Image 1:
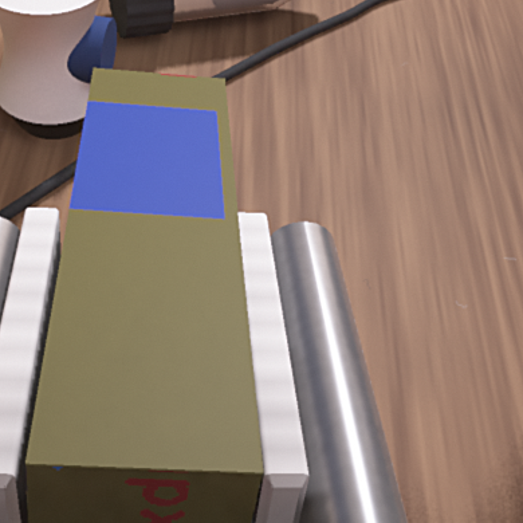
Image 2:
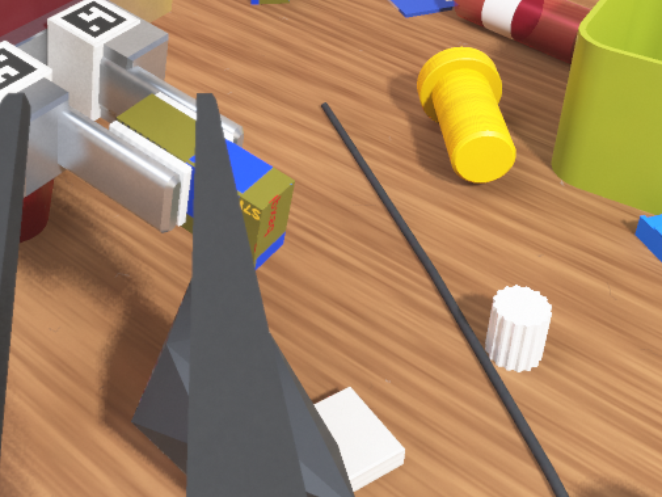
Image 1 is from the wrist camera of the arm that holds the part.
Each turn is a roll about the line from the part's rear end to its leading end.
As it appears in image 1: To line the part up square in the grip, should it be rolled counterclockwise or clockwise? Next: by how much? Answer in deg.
Counterclockwise, 3°
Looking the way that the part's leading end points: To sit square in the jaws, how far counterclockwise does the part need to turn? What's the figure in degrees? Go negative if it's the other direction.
+3
